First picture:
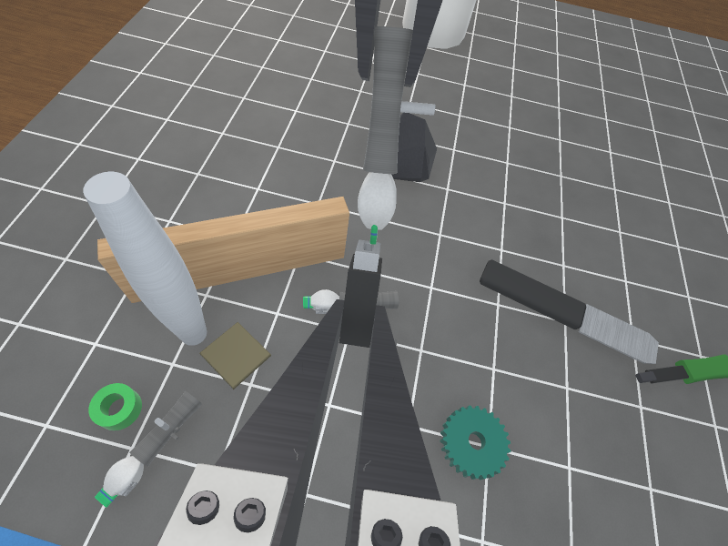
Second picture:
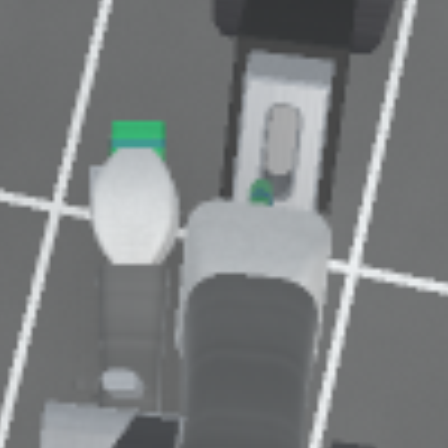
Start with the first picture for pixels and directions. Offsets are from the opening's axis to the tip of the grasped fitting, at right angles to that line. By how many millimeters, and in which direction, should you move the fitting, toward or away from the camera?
7 mm toward the camera

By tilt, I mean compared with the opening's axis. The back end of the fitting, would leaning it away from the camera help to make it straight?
Yes

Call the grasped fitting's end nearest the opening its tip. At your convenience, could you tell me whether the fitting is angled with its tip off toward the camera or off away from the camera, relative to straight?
Away

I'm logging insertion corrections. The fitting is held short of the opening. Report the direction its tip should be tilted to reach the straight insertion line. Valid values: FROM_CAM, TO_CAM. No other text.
TO_CAM

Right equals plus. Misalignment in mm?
1 mm

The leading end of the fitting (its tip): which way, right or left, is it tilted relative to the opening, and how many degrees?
Right, 2.5°

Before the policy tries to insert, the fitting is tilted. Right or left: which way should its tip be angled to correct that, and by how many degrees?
Left, 2.5 degrees

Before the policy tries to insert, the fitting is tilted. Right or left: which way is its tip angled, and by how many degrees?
Right, 2.5 degrees
